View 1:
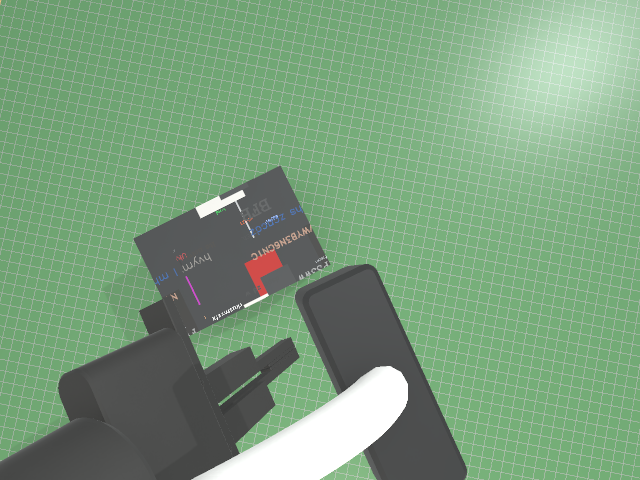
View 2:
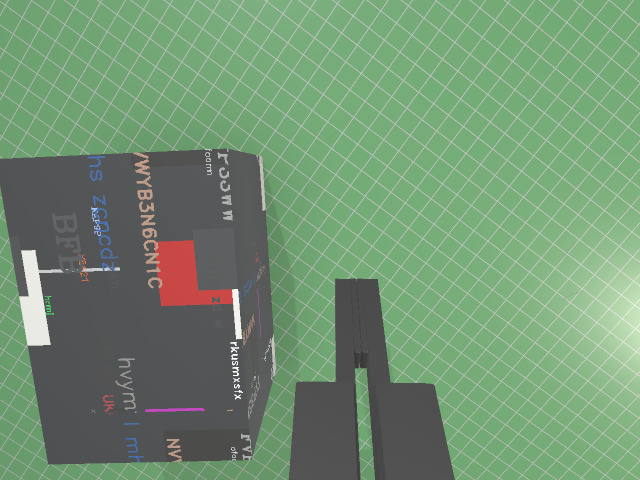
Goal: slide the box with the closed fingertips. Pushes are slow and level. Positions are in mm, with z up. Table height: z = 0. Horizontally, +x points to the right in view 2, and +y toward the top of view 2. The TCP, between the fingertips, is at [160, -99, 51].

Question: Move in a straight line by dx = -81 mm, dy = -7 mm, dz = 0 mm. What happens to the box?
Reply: It slides along with almost no turn.

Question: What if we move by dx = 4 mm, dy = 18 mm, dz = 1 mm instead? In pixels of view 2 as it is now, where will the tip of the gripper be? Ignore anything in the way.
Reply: [367, 238]

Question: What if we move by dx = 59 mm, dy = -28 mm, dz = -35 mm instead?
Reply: [479, 325]

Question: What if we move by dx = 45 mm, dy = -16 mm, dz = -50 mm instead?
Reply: [440, 289]

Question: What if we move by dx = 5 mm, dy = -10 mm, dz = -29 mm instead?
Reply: [363, 289]
